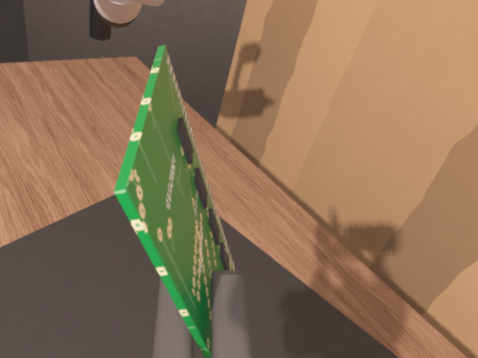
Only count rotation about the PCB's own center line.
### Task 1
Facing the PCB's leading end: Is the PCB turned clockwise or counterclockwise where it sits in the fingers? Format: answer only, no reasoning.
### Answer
clockwise
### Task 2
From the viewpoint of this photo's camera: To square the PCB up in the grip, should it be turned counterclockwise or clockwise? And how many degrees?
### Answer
clockwise, 14°
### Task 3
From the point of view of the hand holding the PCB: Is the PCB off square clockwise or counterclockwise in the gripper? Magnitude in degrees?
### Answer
counterclockwise, 14°
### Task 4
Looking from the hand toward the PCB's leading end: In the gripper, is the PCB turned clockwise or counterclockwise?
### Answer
counterclockwise
